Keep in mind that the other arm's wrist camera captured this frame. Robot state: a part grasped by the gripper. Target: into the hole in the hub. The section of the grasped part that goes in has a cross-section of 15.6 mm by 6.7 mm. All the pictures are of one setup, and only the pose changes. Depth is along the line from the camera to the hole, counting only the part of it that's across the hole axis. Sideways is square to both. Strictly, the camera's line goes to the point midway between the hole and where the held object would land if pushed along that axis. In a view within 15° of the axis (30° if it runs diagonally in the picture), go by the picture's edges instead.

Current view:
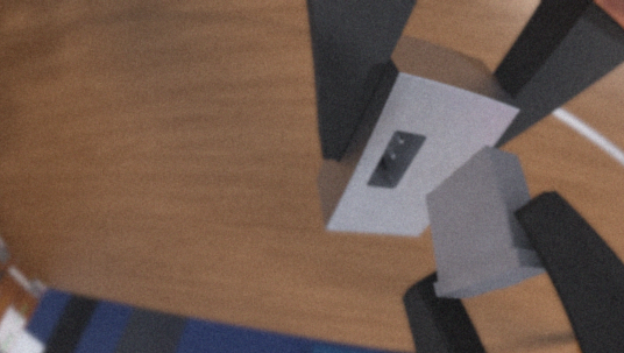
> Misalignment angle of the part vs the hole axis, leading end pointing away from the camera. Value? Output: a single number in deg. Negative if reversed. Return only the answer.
-8
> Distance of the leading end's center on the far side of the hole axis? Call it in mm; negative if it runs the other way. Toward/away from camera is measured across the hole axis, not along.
-10.9
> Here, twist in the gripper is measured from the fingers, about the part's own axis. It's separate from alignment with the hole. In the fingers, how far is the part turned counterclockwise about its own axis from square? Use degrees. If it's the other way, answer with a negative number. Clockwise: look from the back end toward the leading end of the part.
11
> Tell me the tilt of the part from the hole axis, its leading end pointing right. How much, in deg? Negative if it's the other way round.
8
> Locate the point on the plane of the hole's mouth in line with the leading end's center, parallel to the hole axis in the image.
[431, 102]

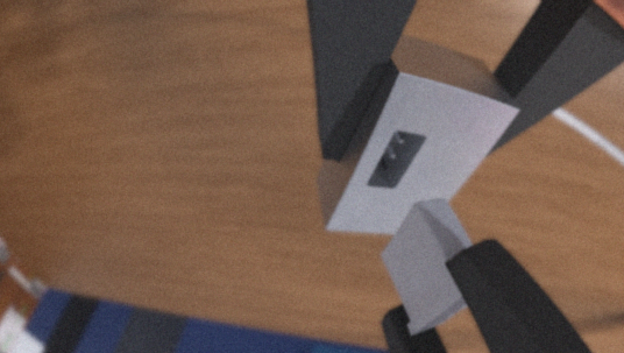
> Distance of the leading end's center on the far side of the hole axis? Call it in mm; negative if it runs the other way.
-1.8
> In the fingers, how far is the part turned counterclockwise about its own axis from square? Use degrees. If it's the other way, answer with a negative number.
3
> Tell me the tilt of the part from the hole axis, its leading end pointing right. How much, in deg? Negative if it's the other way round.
-13
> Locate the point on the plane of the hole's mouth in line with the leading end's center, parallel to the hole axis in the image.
[388, 158]

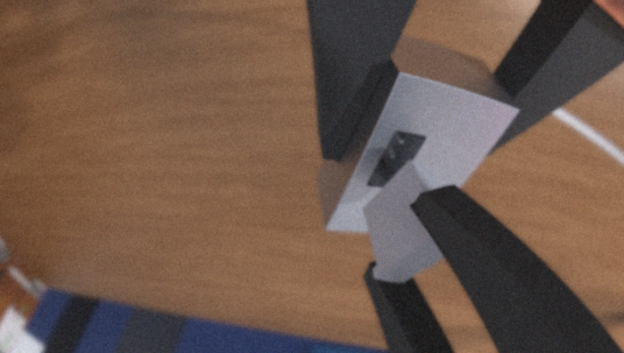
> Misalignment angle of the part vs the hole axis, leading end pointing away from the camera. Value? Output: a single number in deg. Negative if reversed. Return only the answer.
2
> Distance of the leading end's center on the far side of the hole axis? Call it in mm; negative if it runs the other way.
2.4
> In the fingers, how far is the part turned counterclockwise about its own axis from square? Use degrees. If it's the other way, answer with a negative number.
-16
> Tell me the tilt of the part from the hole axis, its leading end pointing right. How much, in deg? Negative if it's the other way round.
-2
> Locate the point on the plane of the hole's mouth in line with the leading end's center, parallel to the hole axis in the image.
[390, 171]

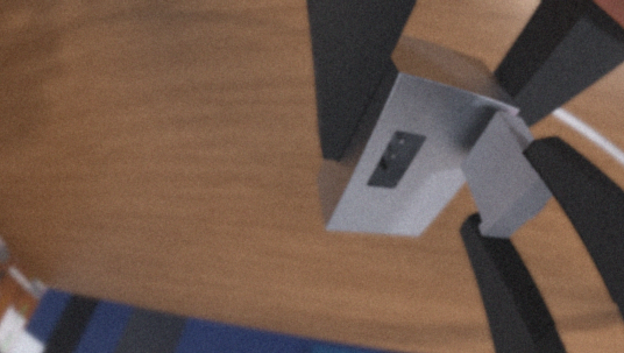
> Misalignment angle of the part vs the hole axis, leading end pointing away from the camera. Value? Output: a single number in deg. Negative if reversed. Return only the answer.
0
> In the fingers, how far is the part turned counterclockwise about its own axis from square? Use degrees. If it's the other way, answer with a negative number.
0
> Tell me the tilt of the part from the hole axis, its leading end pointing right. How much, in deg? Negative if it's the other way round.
0
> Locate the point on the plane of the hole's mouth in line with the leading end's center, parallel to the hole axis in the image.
[486, 136]

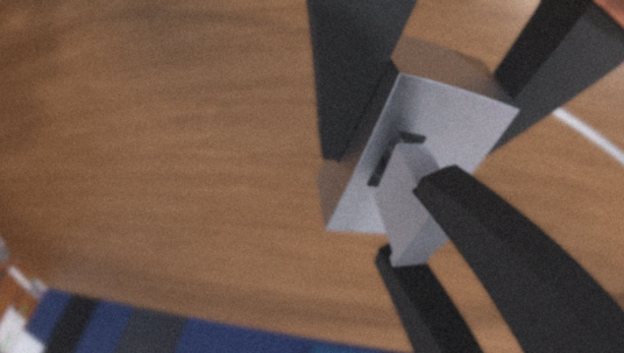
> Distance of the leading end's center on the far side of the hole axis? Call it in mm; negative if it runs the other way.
0.0
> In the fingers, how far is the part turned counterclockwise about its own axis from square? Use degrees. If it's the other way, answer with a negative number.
0
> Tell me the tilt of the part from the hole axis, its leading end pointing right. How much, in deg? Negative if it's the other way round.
-4
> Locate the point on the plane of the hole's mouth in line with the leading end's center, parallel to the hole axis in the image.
[395, 162]

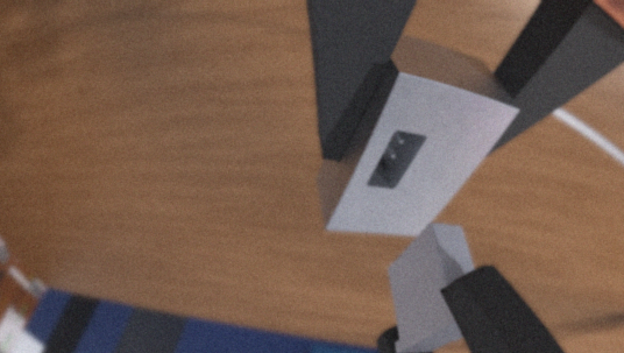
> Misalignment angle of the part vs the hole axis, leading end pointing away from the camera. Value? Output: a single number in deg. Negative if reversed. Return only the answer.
0
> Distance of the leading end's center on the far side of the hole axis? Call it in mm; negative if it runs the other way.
0.0
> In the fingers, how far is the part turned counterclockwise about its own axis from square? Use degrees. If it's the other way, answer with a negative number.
0
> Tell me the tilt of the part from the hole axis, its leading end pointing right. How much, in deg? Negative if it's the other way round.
0
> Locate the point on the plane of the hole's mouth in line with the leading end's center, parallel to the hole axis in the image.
[395, 162]

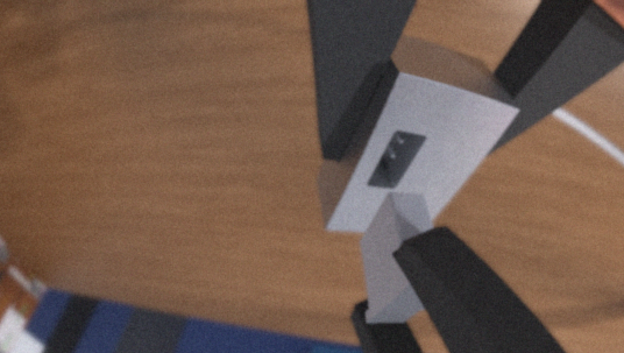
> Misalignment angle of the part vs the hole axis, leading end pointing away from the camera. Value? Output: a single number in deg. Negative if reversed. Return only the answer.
-1
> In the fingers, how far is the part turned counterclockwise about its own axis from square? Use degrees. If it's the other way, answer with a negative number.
0
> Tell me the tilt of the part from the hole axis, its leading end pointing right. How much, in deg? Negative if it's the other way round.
2
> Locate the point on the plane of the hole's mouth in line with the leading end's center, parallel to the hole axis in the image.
[372, 160]

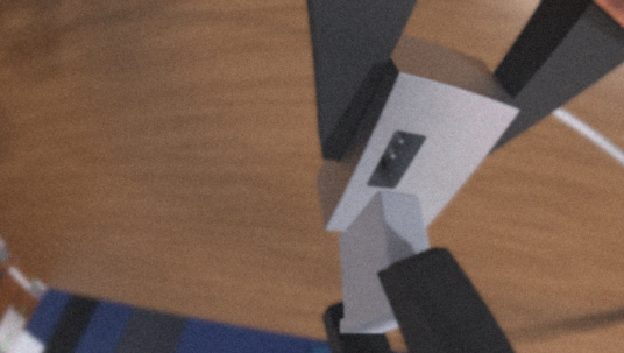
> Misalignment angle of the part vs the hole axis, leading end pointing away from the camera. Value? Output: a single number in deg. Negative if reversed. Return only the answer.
-6
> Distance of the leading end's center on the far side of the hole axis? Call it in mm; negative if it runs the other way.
-10.7
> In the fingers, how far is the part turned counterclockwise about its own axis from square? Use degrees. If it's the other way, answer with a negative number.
0
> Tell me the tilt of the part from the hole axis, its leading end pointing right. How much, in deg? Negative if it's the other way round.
6
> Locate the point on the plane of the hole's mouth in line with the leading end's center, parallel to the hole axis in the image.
[351, 134]
